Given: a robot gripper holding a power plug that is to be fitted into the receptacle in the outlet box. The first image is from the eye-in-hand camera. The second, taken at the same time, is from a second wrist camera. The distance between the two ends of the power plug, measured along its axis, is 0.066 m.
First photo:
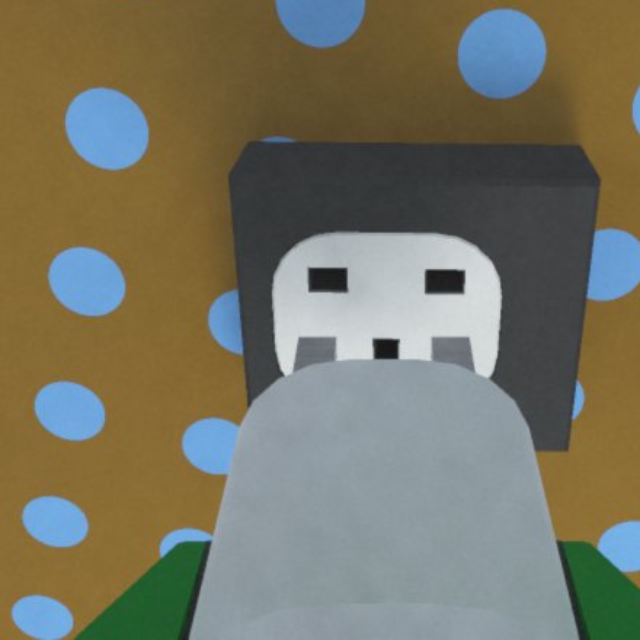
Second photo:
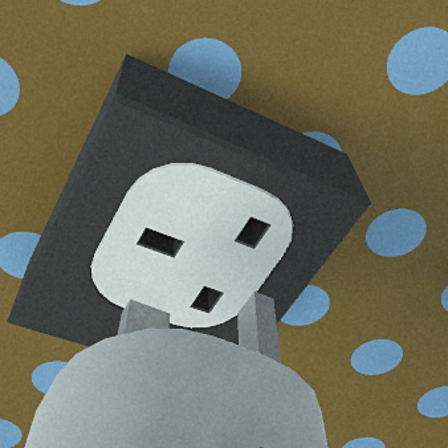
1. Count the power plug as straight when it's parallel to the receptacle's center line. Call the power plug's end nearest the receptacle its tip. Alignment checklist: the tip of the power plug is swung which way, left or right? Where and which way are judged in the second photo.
right
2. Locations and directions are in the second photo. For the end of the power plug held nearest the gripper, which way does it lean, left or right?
left
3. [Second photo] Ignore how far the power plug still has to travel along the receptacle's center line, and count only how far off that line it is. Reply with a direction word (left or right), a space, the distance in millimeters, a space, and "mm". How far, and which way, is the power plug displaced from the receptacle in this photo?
left 2 mm
